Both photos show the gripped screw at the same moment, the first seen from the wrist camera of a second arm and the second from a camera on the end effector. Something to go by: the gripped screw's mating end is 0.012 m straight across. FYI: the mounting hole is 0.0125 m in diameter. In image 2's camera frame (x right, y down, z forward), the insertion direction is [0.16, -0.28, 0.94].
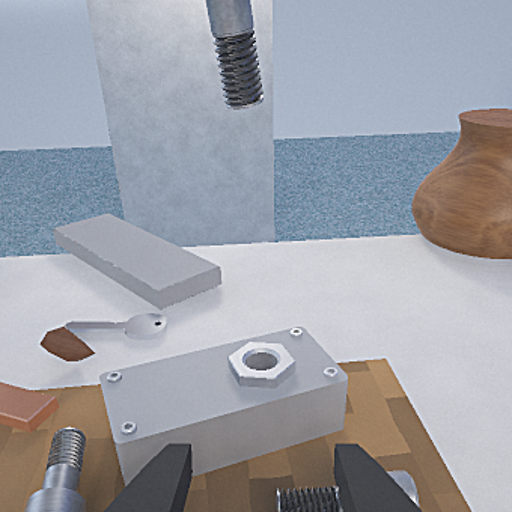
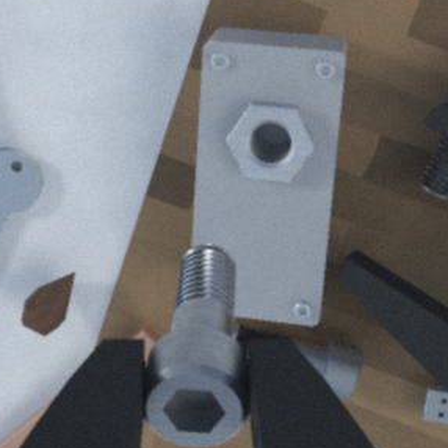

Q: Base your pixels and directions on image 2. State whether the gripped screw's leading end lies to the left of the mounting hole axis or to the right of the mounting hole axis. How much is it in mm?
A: 4.2 mm left
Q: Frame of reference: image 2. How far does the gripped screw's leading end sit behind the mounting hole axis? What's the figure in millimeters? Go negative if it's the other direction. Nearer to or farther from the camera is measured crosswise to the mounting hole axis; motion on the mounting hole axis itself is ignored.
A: 2.4
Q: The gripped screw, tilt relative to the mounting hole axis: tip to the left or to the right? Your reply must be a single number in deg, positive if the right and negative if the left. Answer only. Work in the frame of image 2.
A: -8.3
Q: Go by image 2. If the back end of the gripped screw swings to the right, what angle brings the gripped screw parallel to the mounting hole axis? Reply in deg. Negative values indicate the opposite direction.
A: -8.3
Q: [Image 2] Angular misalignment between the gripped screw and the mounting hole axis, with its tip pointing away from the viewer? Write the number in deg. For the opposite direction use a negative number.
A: -8.5
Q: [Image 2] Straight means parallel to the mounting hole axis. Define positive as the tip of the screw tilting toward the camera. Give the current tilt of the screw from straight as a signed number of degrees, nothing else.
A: 8.5
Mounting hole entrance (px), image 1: (261, 358)
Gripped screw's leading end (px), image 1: (244, 102)
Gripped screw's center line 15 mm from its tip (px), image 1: (235, 45)
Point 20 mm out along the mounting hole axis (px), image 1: (260, 313)
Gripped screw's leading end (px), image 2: (208, 266)
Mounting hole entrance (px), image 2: (270, 144)
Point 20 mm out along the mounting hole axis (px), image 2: (263, 164)
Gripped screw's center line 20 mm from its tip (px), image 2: (202, 325)
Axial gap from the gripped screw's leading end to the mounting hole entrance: 89.7 mm
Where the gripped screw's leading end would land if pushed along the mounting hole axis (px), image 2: (254, 146)
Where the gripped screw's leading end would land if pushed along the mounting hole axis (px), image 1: (254, 353)
